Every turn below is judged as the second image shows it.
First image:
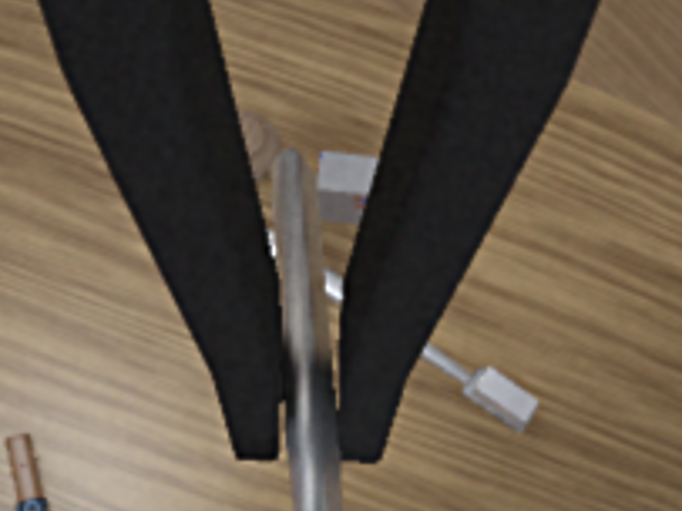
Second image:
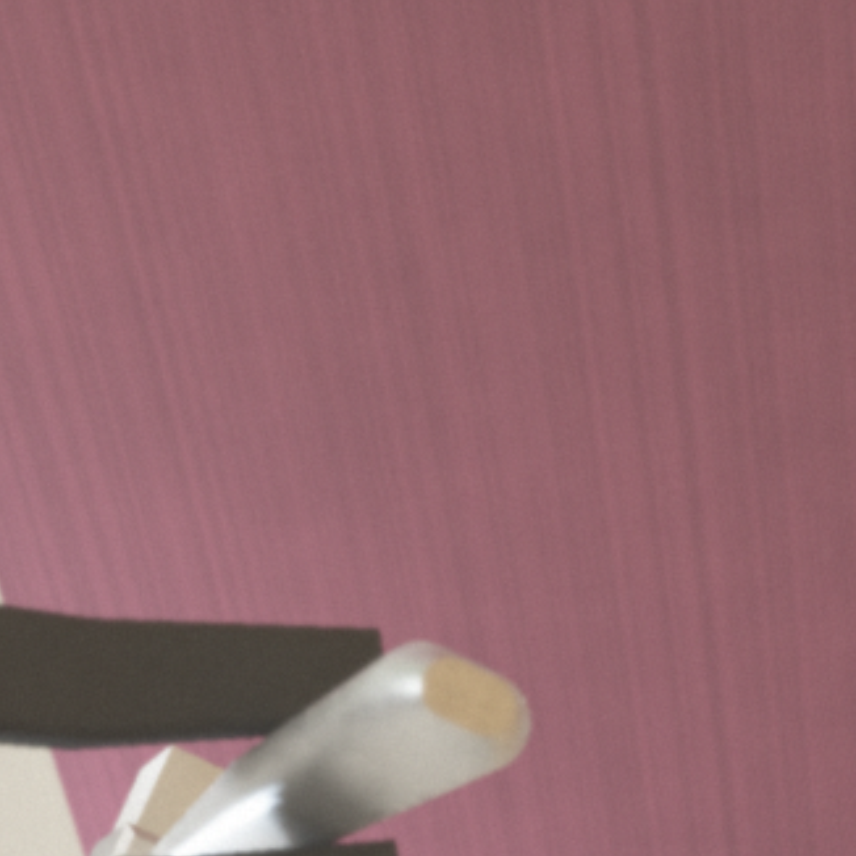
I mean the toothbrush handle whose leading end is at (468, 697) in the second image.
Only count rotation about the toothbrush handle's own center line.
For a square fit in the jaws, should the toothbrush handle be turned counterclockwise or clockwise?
counterclockwise

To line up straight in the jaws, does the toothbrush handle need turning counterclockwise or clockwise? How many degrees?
30° counterclockwise
